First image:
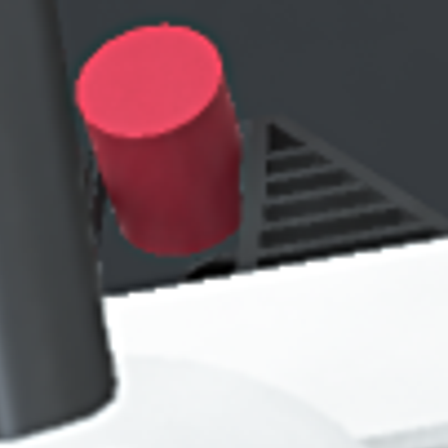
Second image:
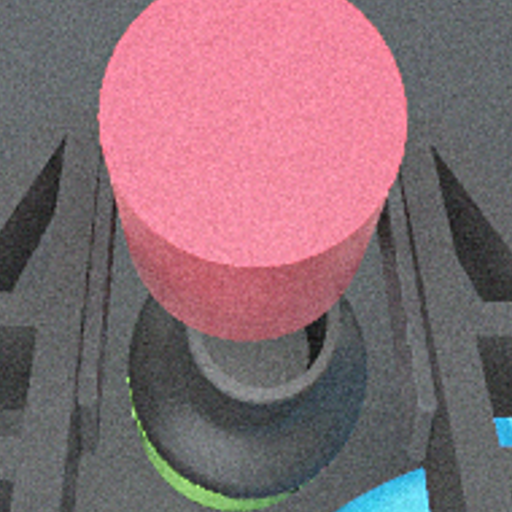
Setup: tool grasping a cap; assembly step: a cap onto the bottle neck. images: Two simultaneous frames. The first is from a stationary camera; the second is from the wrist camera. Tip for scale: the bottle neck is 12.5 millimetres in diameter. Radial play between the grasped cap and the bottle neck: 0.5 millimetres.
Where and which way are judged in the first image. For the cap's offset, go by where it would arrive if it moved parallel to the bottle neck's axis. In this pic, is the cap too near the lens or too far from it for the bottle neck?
Too far
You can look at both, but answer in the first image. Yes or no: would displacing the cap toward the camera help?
Yes
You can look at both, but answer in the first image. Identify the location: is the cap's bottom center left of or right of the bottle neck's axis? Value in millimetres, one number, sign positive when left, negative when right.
1.3
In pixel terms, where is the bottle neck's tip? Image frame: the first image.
(219, 291)
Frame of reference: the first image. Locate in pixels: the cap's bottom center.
(186, 201)
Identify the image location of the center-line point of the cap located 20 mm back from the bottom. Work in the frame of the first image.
(154, 98)
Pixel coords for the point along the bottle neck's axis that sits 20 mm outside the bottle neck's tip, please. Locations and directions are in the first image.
(194, 191)
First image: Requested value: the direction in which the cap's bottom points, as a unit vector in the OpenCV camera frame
[0.10, 0.76, 0.65]
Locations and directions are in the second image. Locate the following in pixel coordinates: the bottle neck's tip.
(263, 318)
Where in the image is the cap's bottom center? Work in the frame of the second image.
(246, 213)
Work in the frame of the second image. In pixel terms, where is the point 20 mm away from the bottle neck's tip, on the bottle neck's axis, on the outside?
(281, 265)
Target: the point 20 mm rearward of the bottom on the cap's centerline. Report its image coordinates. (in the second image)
(251, 127)
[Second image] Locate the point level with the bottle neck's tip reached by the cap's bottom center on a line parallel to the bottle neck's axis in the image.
(238, 250)
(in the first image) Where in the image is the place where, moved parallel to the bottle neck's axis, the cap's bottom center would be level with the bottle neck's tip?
(201, 261)
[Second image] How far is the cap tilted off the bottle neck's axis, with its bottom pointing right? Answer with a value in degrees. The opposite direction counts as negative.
2
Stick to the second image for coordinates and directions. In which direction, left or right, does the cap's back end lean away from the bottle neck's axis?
Left
